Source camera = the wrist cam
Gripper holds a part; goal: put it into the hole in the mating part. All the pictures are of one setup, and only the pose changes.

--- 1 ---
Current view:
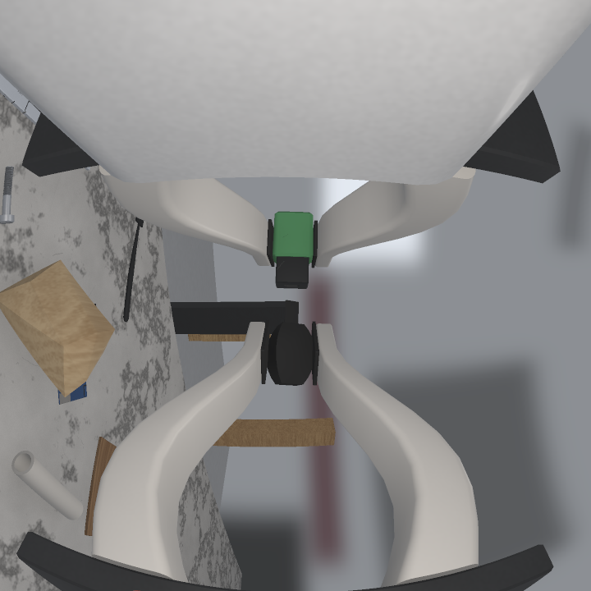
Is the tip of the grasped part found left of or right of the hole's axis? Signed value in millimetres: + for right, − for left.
0.0
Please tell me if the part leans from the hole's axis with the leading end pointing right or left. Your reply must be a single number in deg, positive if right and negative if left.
0
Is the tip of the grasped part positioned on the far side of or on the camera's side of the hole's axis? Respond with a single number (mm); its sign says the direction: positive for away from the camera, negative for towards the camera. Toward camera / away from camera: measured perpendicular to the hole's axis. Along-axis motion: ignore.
0.0
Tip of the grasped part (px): (291, 301)

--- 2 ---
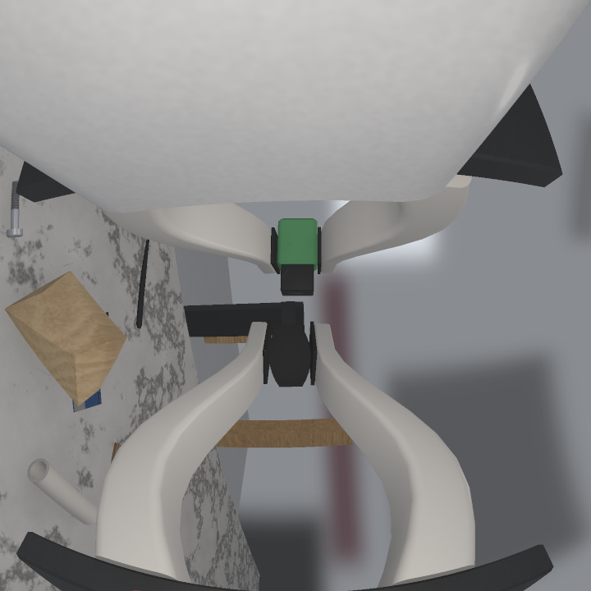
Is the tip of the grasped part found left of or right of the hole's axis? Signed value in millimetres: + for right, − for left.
-3.4
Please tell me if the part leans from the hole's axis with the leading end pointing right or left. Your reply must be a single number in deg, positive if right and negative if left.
-3
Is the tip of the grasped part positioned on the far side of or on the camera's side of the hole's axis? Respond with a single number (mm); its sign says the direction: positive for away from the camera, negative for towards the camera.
-1.8
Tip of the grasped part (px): (288, 301)
